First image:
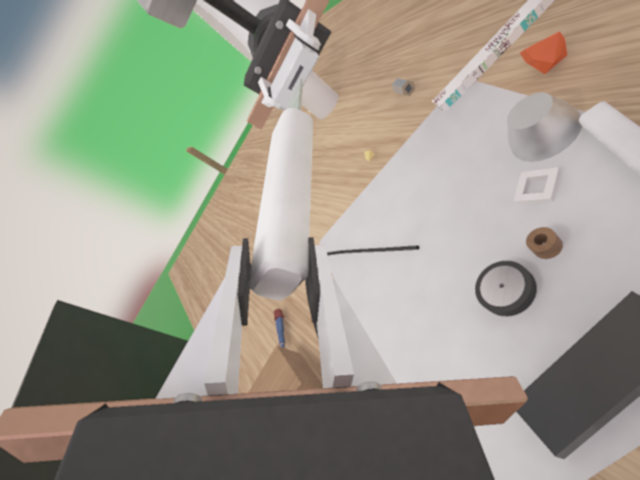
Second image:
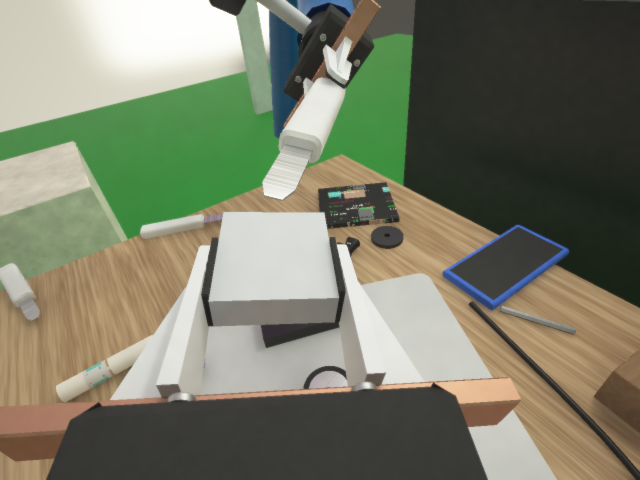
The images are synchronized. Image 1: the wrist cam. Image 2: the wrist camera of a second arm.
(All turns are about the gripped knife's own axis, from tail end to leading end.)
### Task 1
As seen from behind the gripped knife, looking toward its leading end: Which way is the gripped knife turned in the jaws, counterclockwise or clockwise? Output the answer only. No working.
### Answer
Clockwise
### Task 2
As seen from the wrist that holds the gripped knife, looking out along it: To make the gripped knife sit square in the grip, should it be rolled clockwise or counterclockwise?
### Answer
Counterclockwise
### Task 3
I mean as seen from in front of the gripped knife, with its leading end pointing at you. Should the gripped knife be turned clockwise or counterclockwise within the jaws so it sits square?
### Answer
Clockwise
